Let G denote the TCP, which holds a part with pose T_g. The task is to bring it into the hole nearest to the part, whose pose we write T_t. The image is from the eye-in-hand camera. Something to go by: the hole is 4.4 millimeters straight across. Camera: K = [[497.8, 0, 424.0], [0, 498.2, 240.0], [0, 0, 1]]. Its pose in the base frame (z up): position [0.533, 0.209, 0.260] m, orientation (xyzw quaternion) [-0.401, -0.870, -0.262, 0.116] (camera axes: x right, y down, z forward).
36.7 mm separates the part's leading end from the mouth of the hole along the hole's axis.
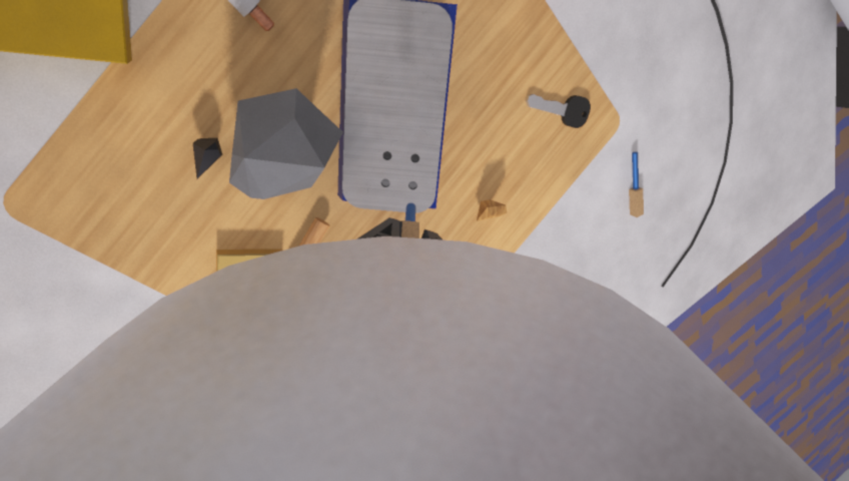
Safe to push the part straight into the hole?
Yes. It's lined up and straight, so guide it straight in.

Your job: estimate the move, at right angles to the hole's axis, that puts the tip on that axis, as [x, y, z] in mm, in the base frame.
[0.0, 0.1, 0.0]

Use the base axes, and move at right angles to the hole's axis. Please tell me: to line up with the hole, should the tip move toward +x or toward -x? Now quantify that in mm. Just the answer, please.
0.0 mm

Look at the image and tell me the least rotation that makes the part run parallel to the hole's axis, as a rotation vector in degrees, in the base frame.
[0, 0, 0]

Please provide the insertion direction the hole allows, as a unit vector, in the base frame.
[-0.26, 0.32, -0.91]
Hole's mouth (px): (412, 185)
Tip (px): (411, 207)
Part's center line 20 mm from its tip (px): (410, 222)
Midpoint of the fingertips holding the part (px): (409, 236)
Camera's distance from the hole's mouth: 24.9 cm
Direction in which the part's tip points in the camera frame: [-0.01, -0.36, 0.93]
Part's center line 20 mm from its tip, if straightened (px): (409, 222)
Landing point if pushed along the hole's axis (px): (412, 185)
